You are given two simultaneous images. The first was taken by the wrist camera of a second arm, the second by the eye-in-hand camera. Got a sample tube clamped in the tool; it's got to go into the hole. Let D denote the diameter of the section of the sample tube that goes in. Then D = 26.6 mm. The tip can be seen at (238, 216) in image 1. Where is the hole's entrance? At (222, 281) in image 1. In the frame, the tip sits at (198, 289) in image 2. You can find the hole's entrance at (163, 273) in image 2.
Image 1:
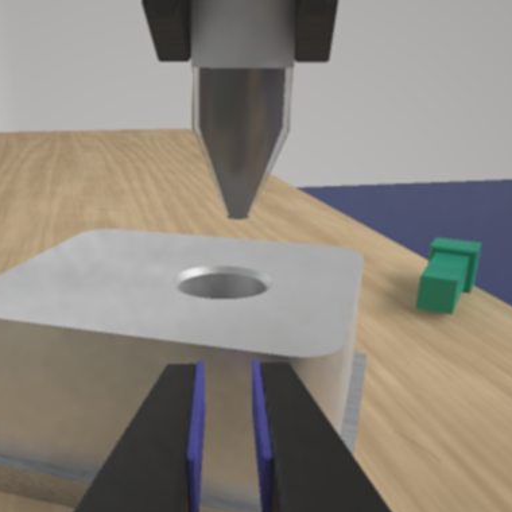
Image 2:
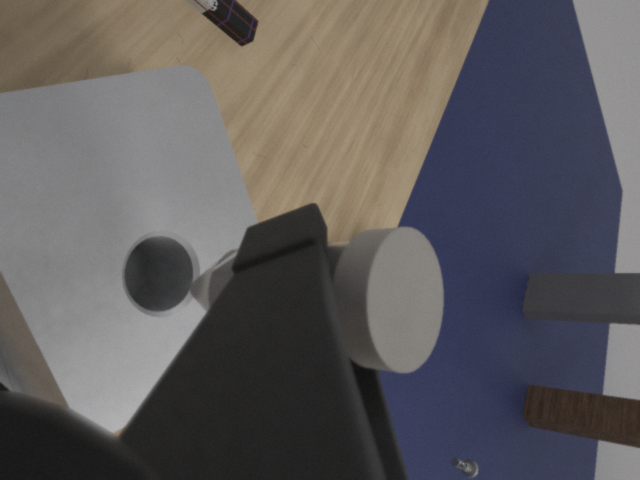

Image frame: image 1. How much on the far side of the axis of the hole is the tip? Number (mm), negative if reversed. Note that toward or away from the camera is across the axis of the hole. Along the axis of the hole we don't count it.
-2.9

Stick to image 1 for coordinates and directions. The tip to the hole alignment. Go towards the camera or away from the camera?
Away

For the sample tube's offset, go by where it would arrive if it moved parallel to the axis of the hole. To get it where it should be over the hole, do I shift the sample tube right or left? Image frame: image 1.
left

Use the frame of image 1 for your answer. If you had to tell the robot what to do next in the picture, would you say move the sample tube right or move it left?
I'd say move it left.

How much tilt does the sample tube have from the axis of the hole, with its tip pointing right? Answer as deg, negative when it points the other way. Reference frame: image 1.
-0.3

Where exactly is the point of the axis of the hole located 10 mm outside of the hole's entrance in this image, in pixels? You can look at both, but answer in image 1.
(222, 249)

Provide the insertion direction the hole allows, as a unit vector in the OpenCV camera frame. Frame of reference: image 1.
[0.00, 0.92, 0.39]

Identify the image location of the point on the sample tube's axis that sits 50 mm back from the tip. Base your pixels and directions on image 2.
(309, 294)

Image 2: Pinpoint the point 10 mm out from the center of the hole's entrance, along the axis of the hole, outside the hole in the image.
(179, 273)

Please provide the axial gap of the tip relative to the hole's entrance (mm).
20.6 mm

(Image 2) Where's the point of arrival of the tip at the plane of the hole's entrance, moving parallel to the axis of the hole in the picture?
(164, 288)

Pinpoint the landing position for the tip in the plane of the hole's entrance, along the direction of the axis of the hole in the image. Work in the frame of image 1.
(236, 284)
